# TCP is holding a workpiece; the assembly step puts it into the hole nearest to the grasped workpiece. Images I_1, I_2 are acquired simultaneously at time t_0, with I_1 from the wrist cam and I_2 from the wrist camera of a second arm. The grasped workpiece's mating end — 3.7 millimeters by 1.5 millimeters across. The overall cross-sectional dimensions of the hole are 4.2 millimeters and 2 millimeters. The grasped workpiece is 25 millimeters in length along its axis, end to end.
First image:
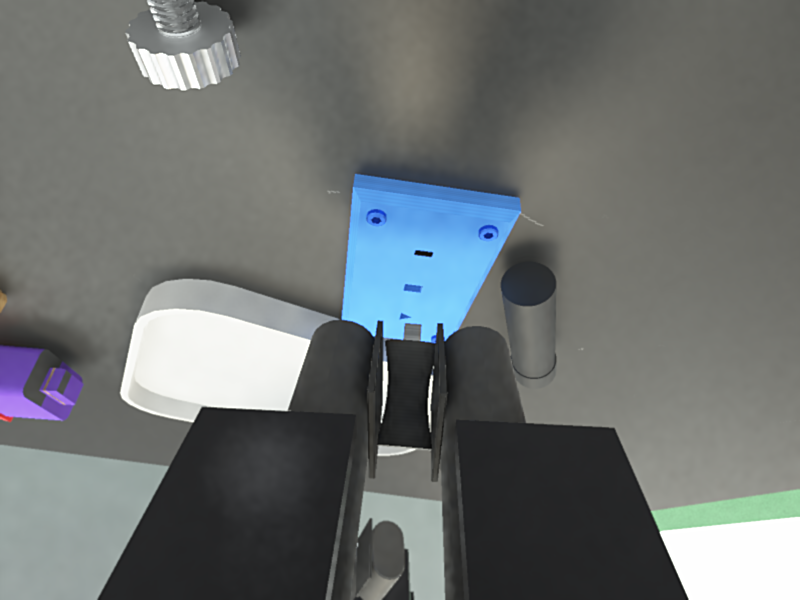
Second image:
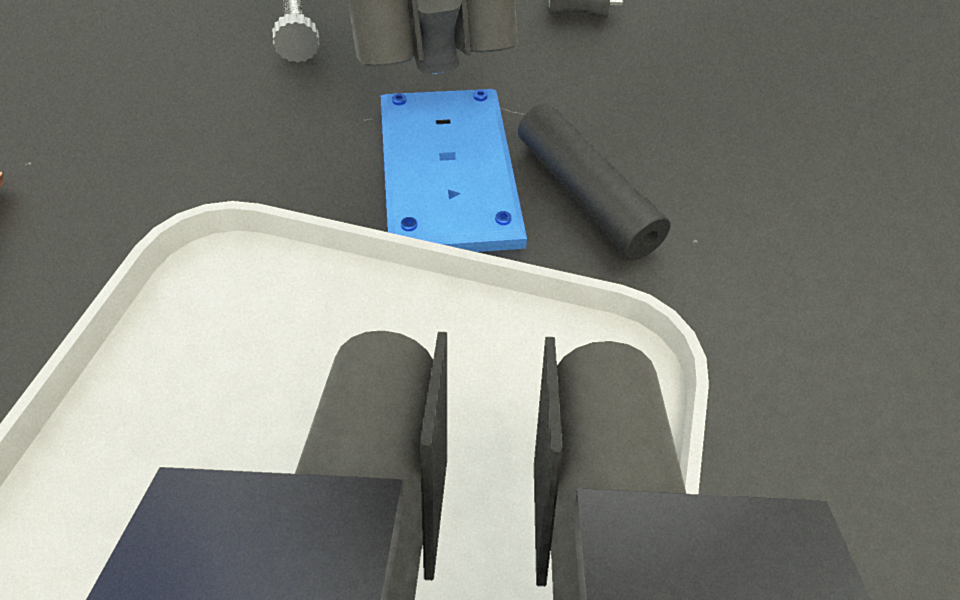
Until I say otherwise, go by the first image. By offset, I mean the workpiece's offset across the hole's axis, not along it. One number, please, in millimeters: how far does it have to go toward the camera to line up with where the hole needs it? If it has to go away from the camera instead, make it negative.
+1.2 mm

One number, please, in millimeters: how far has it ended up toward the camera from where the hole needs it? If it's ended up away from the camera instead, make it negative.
-1.2 mm

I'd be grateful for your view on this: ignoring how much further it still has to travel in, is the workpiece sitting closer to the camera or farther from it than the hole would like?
farther

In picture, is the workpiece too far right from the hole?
No

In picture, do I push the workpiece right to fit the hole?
Yes

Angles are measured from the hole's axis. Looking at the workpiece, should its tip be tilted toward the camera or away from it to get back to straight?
away

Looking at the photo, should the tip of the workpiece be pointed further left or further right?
It should be pointed further left.

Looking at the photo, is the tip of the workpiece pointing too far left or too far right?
It's pointing too far right.
